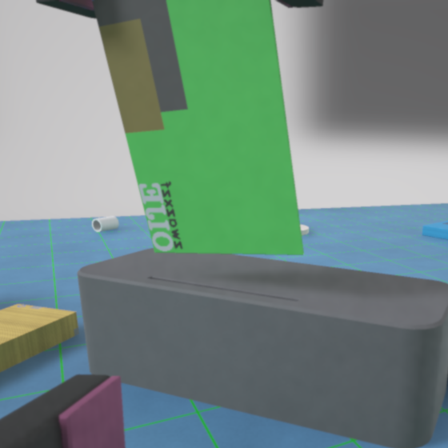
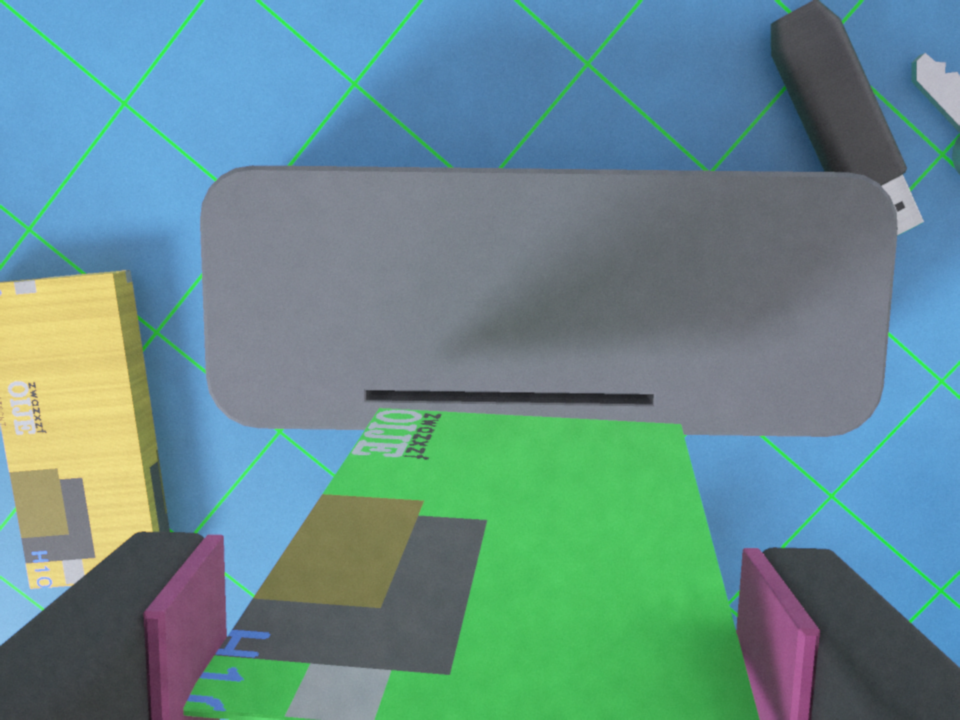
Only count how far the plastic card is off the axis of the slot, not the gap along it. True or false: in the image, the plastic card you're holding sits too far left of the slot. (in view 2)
False
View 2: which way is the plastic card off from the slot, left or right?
right
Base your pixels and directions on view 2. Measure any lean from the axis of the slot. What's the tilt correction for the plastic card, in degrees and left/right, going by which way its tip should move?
6° left
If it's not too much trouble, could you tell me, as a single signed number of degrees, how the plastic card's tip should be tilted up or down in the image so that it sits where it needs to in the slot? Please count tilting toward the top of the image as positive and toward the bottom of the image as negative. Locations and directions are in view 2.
-6°
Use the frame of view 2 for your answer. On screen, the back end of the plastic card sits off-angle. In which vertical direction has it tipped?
Down
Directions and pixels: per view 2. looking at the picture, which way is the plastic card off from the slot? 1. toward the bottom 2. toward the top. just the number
1
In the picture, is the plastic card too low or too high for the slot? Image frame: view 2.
It's too low in the picture.
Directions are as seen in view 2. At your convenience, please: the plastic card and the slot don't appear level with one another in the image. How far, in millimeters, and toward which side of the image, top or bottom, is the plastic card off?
Toward the bottom, 1 mm
